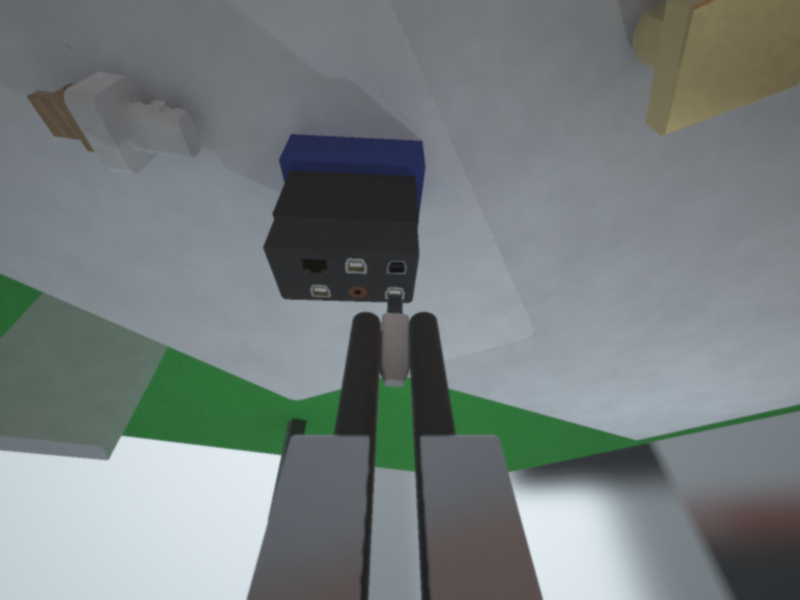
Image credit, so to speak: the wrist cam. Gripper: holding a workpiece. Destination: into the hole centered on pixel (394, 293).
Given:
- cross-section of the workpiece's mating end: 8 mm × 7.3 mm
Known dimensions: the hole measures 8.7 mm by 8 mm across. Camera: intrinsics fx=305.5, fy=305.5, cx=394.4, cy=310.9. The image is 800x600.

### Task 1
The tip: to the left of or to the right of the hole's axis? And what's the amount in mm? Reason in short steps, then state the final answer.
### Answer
Tip at (395, 300), hole at (394, 293)
Gap along the axis ≈ 13.5 mm
Pushed straight in, it lands at (395, 280)
Its miss has a component of 0.2 px to the right
Scale that way ≈ 1.81 px/mm
Offset = 0.2 / 1.81 = 0.1 mm
Final answer: 0.1 mm right
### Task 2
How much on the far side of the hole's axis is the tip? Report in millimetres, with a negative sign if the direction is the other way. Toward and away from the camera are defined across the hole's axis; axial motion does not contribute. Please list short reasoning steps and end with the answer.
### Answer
Tip at (395, 300), hole at (394, 293)
Gap along the axis ≈ 13.5 mm
Pushed straight in, it lands at (395, 280)
Its miss has a component of 12.6 px nearer to the camera
Scale that way ≈ 1.22 px/mm
Offset = 12.6 / 1.22 = 10.3 mm
Final answer: -10.3
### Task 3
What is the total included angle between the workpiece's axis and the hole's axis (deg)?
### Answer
2
